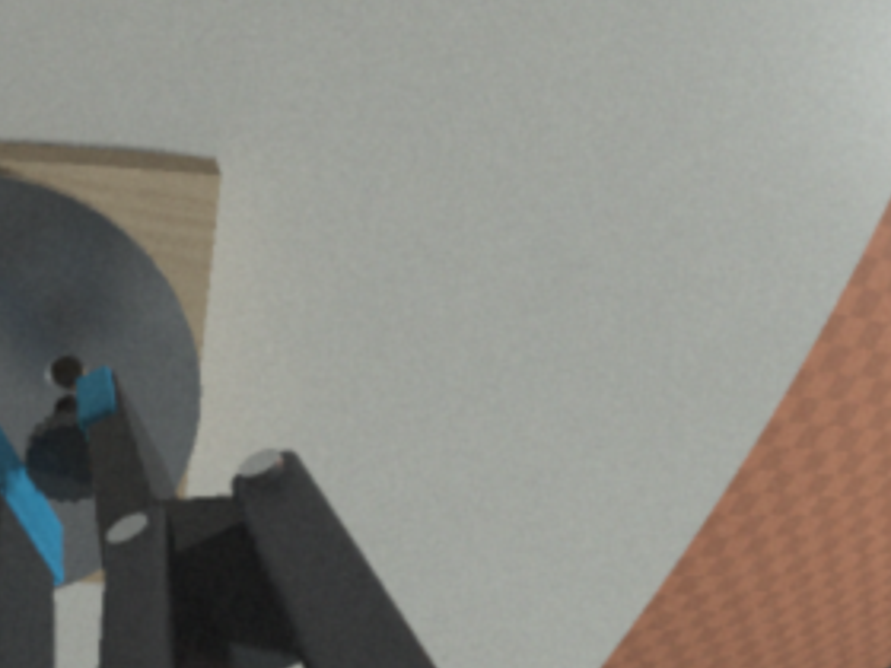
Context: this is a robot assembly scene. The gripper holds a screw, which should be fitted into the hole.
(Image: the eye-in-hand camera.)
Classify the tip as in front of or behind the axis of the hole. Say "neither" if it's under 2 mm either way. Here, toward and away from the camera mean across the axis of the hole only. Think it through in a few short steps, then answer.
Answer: Tip at [69, 408], hole at [66, 373]
Gap along the axis ≈ 18.5 mm
Pushed straight in, it lands at [67, 374]
Its miss has a component of 1.1 px away from the viewer
Scale that way ≈ 4.72 px/mm
Offset = 1.1 / 4.72 = 0.2 mm
Final answer: neither
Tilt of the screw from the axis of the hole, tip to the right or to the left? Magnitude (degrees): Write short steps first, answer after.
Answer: Tip at [69, 408]
20 mm back along its center line: [68, 456]
If it were straight, that would be at [73, 454]
The difference has a component of 5.0 px to the left
At about 6.11 px/mm, that's 5.0 / 6.11 = 0.8 mm
Its rear end leans asin(0.8 / 20) = 2° that way, so its tip points to the right
Final answer: right, 2°
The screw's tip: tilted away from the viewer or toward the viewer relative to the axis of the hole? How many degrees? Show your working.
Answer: Tip at [69, 408]
20 mm back along its center line: [68, 456]
If it were straight, that would be at [73, 454]
The difference has a component of 2.3 px away from the viewer
At about 5.56 px/mm, that's 2.3 / 5.56 = 0.4 mm
Its rear end leans asin(0.4 / 20) = 1° that way, so its tip points toward the viewer
Final answer: toward, 1°
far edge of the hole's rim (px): [67, 388]
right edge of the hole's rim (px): [82, 372]
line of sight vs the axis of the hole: 20°
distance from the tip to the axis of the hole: 0.3 mm
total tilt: 3°
